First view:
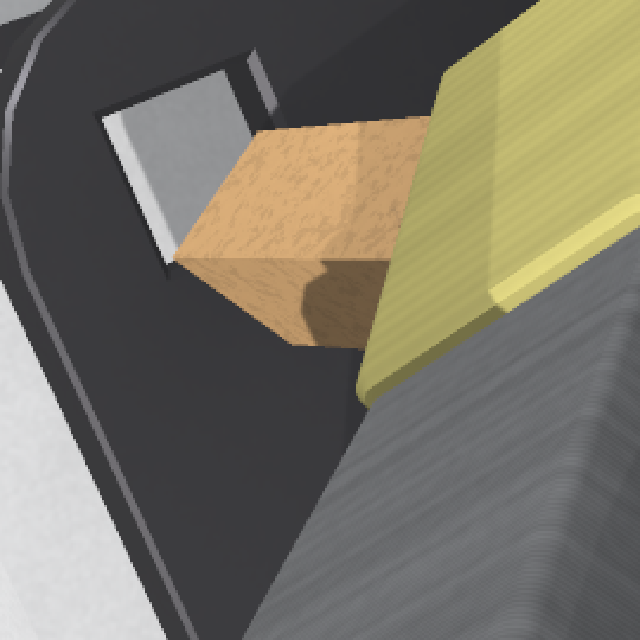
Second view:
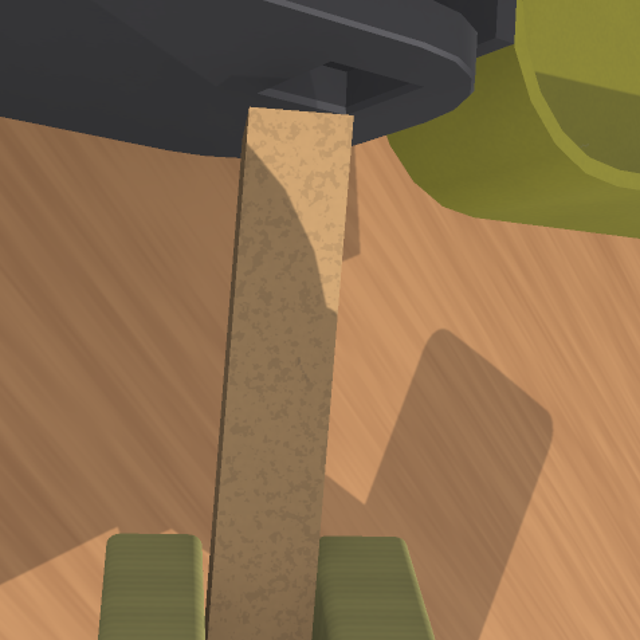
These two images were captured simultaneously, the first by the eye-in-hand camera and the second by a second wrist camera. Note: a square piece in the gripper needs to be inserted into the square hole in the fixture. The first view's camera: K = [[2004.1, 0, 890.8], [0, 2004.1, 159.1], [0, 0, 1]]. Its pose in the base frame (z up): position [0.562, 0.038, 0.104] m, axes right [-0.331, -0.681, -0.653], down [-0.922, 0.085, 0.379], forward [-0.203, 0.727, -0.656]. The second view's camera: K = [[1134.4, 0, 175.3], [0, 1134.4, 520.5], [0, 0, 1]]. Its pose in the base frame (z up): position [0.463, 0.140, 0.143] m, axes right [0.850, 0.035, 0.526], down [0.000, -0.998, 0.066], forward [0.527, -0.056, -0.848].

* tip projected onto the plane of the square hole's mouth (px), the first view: (241, 242)
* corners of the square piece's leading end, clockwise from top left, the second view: (249, 106), (353, 115), (337, 147), (242, 139)
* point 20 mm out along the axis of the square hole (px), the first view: (339, 138)
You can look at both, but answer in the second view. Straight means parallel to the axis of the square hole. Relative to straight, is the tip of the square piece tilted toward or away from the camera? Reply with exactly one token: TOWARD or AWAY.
AWAY
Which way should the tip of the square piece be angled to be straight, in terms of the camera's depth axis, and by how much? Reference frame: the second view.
Toward the camera, 2°
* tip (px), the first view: (275, 238)
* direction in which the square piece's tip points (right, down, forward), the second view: [0.08, -1.00, -0.02]
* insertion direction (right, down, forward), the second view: [0.04, -1.00, -0.06]
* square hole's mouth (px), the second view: (339, 90)
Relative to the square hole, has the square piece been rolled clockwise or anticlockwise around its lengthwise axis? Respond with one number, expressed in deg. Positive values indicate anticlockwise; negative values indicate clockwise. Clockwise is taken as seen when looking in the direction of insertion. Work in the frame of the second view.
31
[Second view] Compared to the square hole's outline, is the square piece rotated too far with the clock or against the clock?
against
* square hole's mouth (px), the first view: (212, 163)
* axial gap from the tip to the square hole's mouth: 5.6 mm
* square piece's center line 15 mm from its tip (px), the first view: (378, 237)
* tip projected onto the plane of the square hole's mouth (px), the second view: (297, 78)
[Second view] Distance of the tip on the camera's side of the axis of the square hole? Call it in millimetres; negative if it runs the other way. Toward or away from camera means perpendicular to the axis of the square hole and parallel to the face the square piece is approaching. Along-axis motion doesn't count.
4.2
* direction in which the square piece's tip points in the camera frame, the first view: [-0.69, 0.03, 0.72]
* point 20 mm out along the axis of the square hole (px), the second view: (331, 264)
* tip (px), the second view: (295, 128)
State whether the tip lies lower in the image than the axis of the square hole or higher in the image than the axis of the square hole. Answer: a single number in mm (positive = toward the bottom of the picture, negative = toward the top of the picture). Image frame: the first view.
6.3
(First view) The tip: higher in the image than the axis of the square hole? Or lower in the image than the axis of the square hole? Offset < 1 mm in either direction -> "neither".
lower
